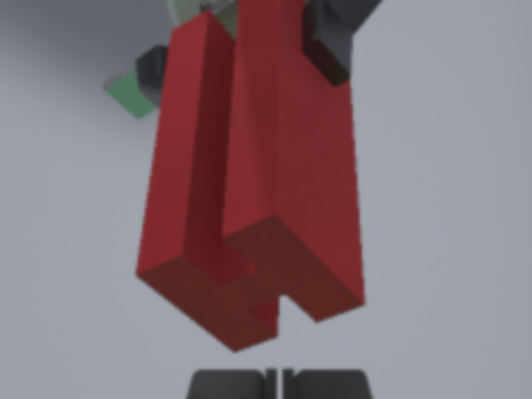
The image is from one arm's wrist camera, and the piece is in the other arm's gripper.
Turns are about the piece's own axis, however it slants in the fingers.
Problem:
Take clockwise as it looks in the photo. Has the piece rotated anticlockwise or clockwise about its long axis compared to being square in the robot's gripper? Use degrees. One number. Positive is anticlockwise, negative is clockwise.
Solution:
-4

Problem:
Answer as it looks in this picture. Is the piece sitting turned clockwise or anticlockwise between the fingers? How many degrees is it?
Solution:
4° clockwise

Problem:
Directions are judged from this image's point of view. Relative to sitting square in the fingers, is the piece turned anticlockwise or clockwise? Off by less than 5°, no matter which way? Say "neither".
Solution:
neither
